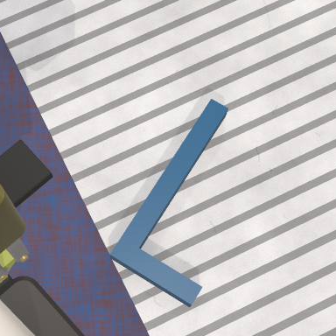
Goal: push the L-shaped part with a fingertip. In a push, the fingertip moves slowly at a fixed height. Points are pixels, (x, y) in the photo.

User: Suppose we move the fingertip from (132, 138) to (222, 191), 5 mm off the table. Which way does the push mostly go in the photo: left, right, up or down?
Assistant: right

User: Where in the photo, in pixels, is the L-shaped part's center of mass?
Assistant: (168, 207)

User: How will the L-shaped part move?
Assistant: It slides, and turns clockwise by about 40° (seen from above).
